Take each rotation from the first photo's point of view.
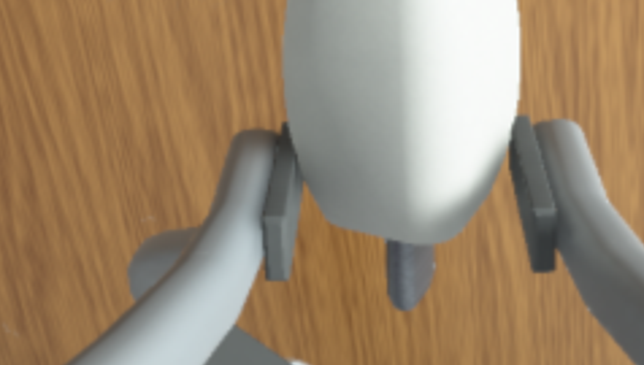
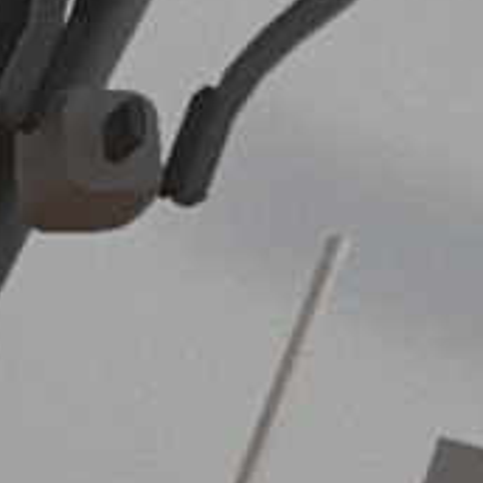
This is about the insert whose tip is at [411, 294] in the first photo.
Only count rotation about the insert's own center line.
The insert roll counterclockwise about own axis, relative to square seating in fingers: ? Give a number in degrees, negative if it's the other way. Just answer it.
-26.0
